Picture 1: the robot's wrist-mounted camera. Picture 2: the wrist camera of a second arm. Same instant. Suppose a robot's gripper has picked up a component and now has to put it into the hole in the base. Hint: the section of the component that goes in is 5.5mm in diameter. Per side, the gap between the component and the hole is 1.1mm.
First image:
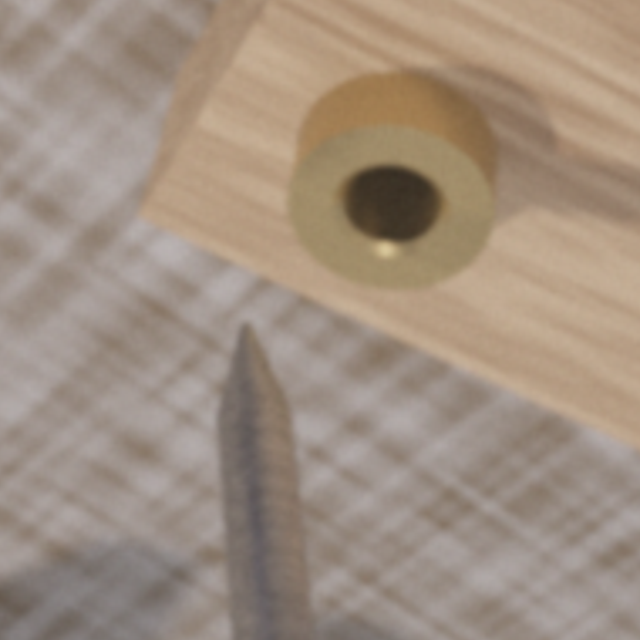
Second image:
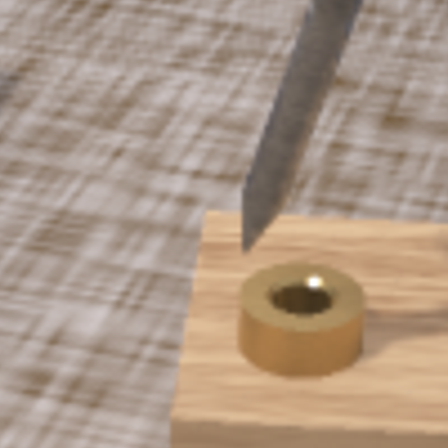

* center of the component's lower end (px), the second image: (244, 251)
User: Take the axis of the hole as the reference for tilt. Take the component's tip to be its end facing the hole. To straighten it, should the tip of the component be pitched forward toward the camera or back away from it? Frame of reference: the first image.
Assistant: The tip should be pitched back away from the camera.
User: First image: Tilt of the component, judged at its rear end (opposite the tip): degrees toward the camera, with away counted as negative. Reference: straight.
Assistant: -11°
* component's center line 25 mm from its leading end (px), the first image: (271, 620)
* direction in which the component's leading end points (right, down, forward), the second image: [-0.29, 0.81, 0.51]
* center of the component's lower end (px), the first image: (246, 324)
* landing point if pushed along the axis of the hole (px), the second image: (242, 325)
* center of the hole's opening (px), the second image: (302, 295)
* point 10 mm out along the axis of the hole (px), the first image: (380, 293)
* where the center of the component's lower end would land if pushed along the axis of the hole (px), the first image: (264, 236)
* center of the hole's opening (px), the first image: (390, 210)
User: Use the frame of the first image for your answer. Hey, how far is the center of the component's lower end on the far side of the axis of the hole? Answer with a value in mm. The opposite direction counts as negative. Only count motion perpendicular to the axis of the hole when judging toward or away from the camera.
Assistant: 4.6
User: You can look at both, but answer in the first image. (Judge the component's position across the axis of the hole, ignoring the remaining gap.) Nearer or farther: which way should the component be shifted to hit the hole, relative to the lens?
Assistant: Nearer
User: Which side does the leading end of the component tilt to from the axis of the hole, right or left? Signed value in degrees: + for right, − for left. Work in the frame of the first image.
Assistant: -12
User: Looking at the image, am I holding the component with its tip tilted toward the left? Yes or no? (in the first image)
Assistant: Yes
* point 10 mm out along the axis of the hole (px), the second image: (305, 227)
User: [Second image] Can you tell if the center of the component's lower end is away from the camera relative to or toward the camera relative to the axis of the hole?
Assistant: toward
